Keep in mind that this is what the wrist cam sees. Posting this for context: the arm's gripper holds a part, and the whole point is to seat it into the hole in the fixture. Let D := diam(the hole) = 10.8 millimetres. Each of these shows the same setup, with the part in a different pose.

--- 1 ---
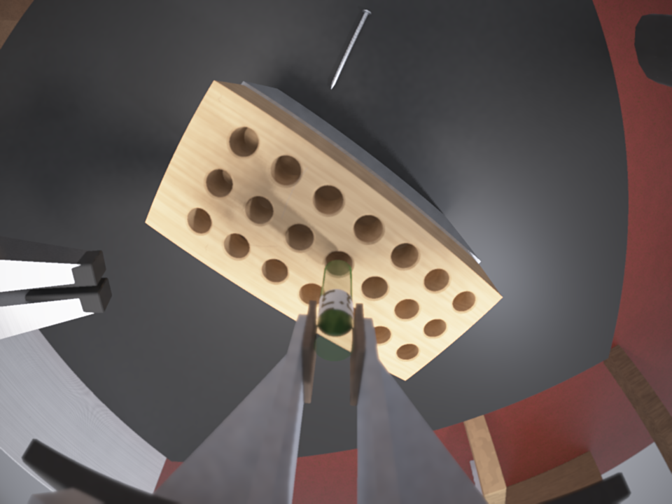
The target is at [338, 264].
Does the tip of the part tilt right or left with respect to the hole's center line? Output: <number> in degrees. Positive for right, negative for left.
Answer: 0.0
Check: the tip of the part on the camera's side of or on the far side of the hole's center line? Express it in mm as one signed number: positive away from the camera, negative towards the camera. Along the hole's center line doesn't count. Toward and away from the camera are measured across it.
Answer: 0
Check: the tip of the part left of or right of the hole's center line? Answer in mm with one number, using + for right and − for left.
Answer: 0
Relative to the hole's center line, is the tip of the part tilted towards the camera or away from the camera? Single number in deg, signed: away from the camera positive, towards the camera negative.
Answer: 0.0

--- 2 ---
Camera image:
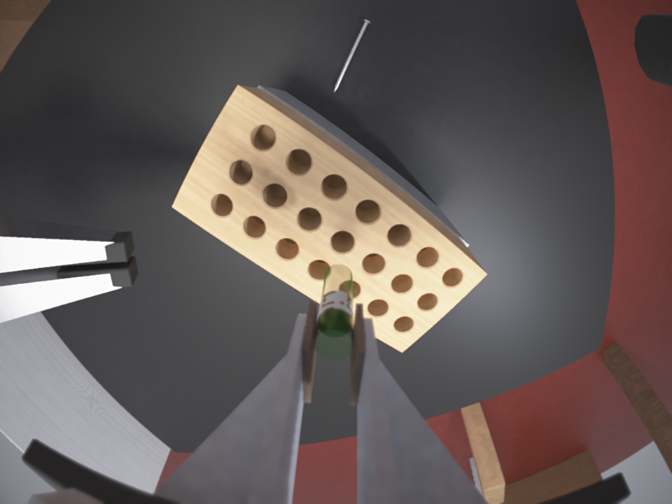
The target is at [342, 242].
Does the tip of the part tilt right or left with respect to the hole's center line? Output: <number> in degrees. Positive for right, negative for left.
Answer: 0.5
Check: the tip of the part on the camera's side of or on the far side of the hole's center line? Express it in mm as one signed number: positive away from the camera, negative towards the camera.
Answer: 1
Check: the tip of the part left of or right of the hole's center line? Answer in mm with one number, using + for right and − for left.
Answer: -1
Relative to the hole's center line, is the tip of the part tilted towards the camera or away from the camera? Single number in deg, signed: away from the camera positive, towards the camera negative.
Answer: 3.4

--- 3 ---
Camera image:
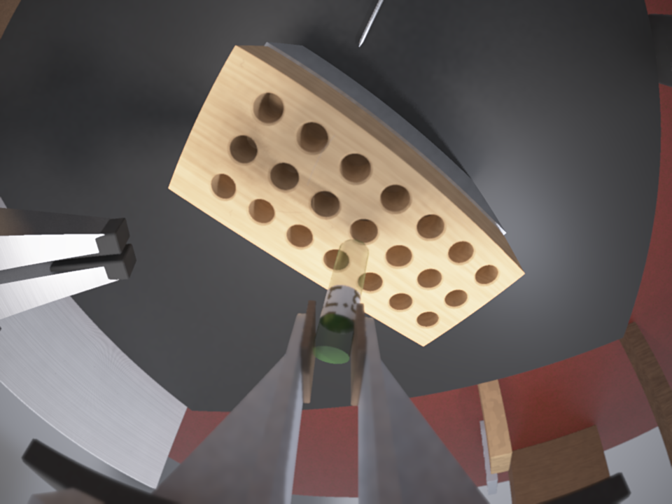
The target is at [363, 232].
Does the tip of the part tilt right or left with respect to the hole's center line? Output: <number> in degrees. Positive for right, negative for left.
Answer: 4.5
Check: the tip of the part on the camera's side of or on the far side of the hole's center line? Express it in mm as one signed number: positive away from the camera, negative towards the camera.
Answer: -1
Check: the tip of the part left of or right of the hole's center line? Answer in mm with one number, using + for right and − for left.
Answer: -3
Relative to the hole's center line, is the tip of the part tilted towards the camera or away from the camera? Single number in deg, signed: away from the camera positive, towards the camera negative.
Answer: -10.4

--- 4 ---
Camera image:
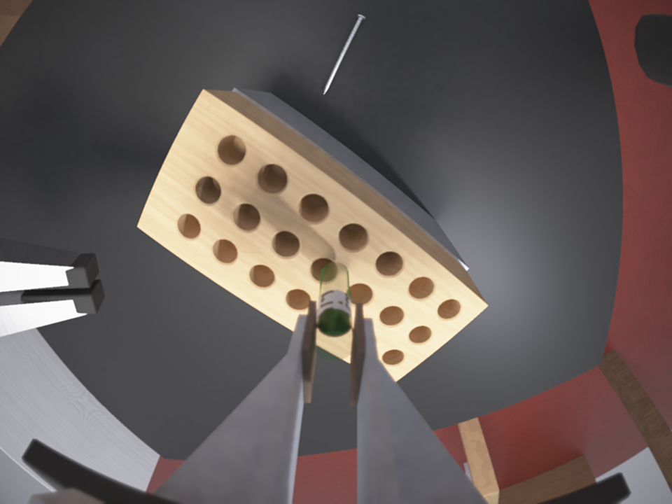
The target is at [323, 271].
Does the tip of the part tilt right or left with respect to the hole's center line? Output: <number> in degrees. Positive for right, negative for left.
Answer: -1.7
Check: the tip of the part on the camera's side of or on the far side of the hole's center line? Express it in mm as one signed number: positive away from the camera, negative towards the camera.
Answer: -3
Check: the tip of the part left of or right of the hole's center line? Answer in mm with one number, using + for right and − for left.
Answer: 4
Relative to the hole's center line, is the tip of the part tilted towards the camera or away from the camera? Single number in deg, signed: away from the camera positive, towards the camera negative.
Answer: 2.1

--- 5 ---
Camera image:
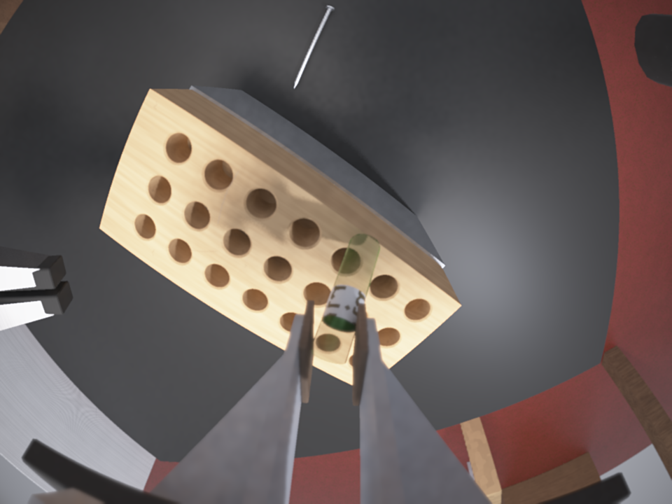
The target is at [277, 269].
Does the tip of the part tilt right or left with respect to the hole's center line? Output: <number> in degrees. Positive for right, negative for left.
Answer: 10.6
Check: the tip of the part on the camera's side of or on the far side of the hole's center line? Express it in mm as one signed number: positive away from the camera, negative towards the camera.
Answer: -19
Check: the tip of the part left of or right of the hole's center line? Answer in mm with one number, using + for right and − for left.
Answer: 29
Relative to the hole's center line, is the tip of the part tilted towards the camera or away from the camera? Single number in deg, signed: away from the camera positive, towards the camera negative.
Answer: -29.7

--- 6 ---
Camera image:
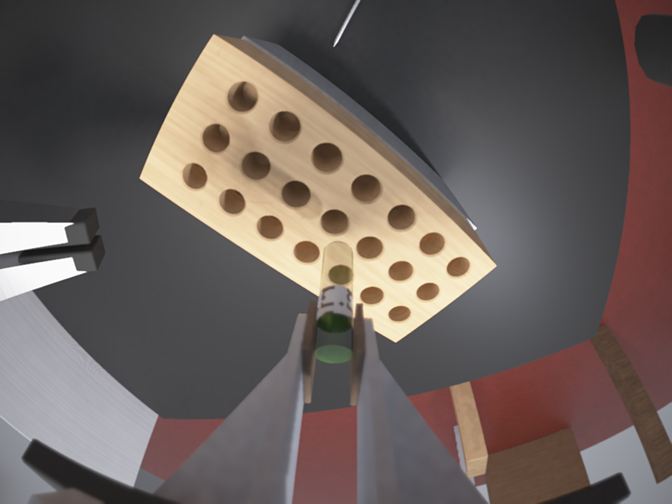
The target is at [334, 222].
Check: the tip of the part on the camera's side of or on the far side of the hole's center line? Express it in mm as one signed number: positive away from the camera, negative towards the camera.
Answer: 4
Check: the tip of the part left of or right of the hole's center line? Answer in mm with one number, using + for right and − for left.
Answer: 2
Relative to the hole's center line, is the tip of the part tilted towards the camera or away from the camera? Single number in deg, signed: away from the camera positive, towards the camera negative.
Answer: -9.1
